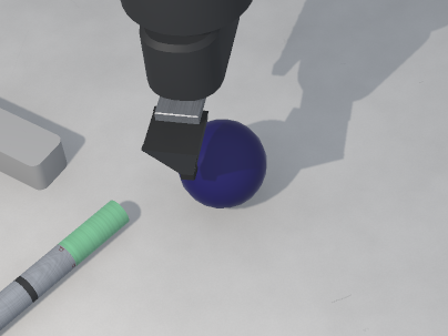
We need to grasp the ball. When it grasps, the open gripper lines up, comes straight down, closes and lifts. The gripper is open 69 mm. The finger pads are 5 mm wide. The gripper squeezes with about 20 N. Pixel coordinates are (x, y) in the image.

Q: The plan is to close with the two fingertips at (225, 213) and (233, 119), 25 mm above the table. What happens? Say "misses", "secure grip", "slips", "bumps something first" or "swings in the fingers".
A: secure grip
